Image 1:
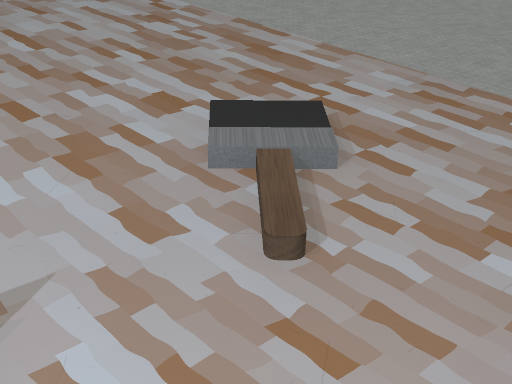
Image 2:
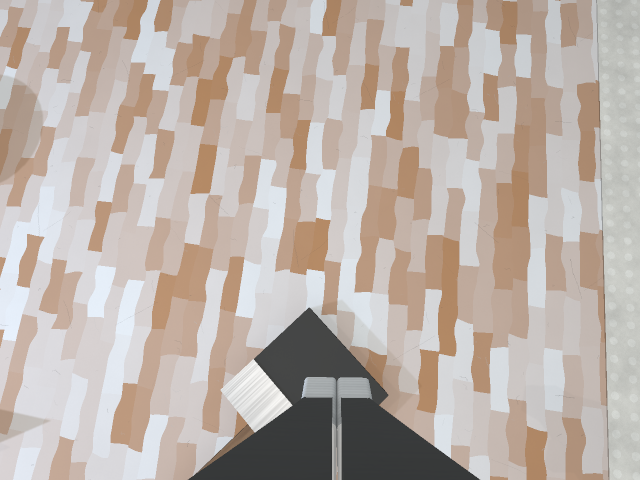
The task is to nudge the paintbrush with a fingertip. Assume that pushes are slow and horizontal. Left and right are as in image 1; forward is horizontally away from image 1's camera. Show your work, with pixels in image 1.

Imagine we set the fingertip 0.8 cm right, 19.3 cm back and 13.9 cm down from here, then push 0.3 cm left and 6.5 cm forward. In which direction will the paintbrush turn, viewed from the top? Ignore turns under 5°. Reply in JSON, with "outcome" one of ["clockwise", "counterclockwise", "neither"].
Center of mass: (271, 149)
Path: (292, 313) to (279, 221)
Looking along the push, its line passes 0.1 cm left of the center of mass.
That leaves almost no lever to turn it.
Answer: {"outcome": "neither"}
